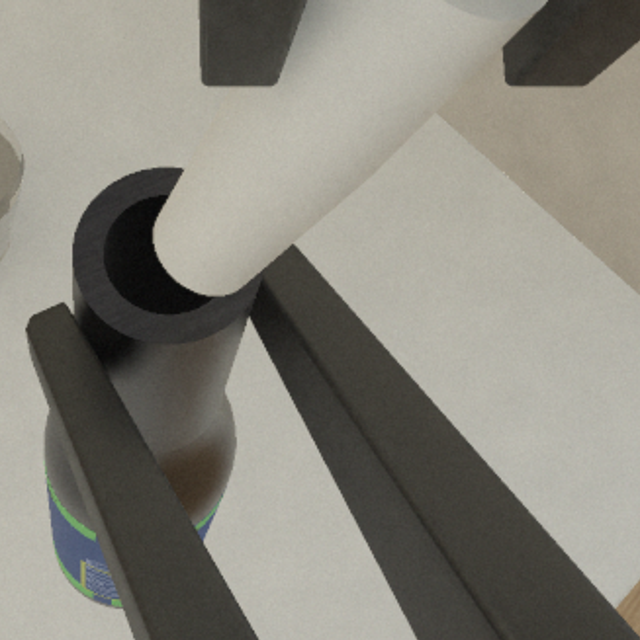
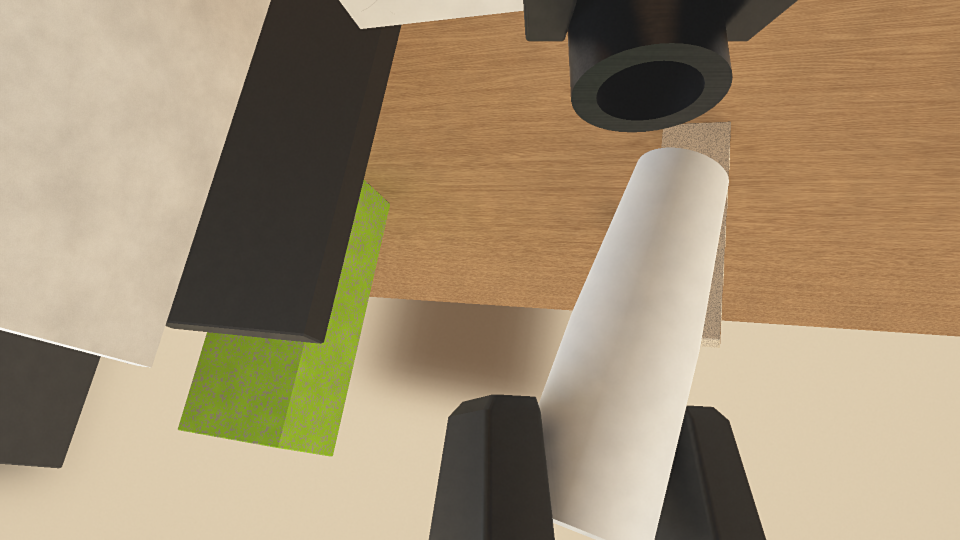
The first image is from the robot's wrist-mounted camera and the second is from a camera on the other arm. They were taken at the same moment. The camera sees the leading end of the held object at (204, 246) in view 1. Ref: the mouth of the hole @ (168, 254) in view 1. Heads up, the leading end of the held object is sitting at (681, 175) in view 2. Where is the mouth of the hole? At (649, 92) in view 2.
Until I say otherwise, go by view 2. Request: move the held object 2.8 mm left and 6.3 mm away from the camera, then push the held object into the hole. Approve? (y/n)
No. Tilt the held object's rear end 19° right and 9° away from the camera, pivoting on its leading end. Then make that move, and guide it straight in.
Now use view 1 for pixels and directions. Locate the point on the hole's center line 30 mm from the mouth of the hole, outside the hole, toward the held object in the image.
(191, 98)
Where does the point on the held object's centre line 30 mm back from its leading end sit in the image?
(379, 34)
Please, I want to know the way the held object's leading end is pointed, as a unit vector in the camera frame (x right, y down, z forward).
[-0.33, 0.32, 0.89]
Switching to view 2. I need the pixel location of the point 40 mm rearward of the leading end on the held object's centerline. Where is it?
(575, 525)
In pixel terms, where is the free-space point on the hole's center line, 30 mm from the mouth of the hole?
(670, 313)
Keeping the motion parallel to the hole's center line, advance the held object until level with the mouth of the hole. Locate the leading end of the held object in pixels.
(669, 61)
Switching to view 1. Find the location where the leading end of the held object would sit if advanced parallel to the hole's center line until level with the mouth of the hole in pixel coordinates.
(190, 310)
